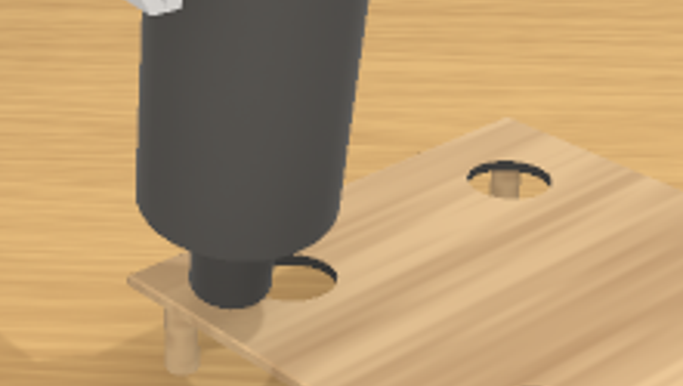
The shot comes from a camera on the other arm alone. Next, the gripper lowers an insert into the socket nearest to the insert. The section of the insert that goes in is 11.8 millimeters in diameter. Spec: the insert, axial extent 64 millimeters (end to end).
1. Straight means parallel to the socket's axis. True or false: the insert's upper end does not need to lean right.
true
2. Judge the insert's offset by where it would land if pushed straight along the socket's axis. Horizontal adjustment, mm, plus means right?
8.8 mm
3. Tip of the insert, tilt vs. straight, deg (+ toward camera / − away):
-10°
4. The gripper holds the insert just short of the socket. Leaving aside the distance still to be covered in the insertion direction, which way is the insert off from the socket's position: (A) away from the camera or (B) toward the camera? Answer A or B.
B
